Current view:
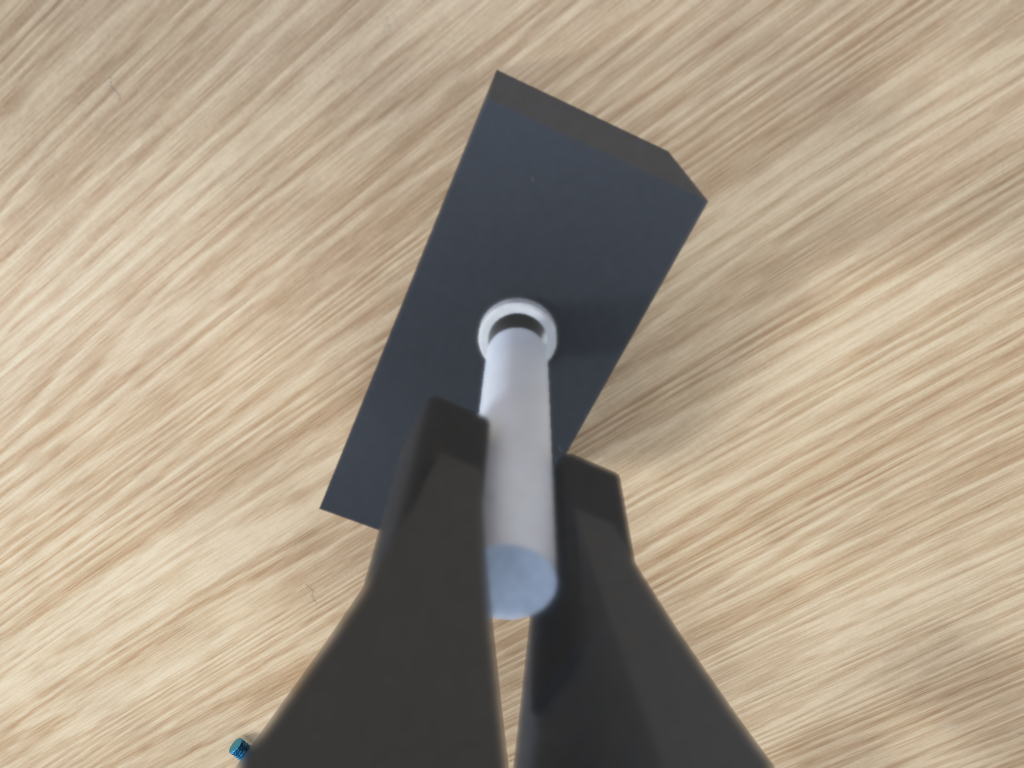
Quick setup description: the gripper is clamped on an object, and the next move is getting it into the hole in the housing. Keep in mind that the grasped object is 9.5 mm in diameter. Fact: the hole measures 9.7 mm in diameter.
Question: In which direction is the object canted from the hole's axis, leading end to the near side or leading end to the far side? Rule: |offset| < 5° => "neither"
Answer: neither

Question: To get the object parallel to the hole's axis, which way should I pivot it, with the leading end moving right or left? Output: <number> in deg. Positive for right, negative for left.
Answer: 0
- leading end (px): (517, 355)
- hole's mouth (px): (517, 340)
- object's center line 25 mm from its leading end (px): (513, 437)
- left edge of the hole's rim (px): (488, 339)
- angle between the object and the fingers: 0°
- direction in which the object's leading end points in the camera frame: [0.02, -0.46, 0.89]
